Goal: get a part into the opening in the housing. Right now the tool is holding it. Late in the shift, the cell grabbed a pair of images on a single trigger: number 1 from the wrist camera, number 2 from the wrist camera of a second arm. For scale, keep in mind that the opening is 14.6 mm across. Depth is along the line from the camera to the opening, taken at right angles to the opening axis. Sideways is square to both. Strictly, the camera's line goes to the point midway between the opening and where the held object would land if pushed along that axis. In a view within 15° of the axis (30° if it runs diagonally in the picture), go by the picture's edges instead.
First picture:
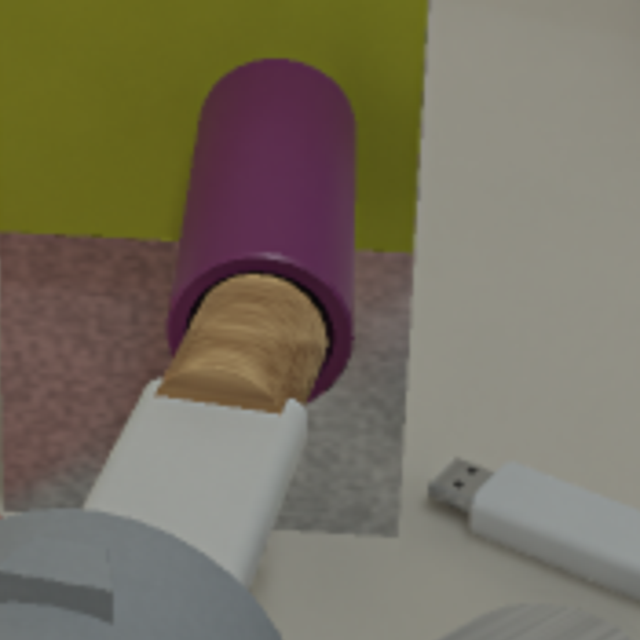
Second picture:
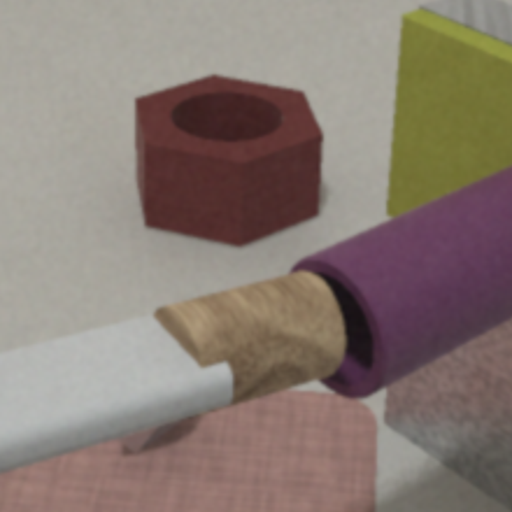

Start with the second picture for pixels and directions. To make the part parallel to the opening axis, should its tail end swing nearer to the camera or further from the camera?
Nearer

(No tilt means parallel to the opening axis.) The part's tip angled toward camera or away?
toward

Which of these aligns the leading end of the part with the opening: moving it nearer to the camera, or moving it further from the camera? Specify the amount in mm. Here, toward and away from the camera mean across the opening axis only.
Further, 1.9 mm

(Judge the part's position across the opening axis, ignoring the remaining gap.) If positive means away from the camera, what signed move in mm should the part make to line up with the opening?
+1.9 mm

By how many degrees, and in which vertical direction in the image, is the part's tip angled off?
8.8° down
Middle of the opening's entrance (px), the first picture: x=259, y=336
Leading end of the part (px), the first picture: x=262, y=331
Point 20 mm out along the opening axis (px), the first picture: x=249, y=454
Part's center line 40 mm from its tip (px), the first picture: x=155, y=567
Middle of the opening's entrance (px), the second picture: x=331, y=329
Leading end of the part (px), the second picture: x=316, y=322
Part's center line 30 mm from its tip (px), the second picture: x=83, y=388
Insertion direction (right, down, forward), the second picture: [0.74, -0.27, 0.62]
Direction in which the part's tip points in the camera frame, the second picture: [0.84, -0.16, 0.52]
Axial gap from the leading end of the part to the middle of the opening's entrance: 3.0 mm
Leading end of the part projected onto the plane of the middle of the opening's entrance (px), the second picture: x=334, y=314
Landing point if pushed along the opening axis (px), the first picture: x=263, y=315
